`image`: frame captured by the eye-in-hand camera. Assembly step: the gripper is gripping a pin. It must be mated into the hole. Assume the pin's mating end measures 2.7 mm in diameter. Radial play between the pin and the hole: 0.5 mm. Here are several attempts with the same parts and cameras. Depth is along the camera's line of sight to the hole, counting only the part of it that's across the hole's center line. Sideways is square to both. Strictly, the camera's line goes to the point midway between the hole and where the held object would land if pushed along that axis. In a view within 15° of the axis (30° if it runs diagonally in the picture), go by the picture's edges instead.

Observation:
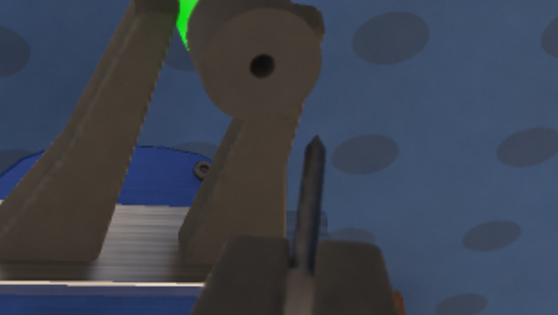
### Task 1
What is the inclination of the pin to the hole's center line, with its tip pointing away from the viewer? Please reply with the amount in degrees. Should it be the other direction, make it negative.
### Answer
9.8
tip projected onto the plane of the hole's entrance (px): (288, 89)

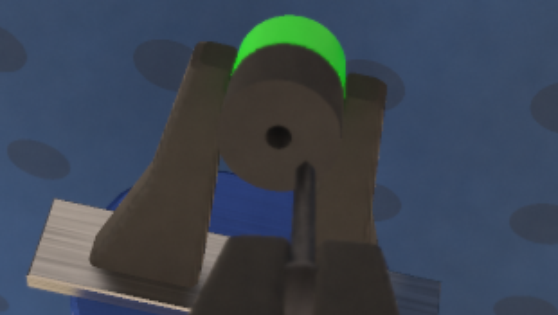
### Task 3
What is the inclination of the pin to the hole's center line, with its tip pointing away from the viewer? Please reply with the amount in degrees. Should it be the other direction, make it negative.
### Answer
7.7
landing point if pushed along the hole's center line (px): (308, 139)
